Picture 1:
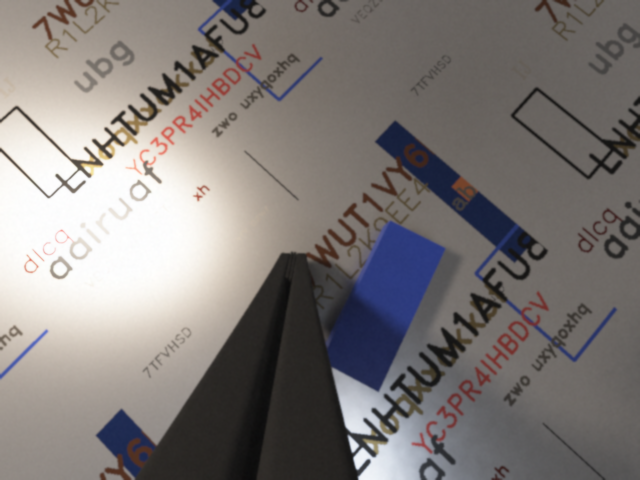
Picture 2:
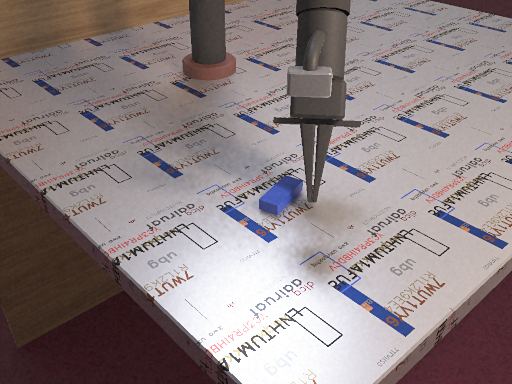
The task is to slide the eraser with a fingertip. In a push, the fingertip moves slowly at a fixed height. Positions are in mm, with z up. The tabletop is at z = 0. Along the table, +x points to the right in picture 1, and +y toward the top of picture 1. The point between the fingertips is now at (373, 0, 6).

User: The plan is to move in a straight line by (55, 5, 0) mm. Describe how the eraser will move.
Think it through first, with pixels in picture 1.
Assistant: The push goes from (294, 269) to (437, 257).
In picture 1, it goes mostly right.
The center of mass is at (381, 302).
The push's line passes above the center of mass.
Pushing right, above the center of mass, turns it clockwise.
Answer: It slides, and turns clockwise by about 35° (seen from above).

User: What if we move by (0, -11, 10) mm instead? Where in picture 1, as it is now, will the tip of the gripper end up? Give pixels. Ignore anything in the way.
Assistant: (291, 302)
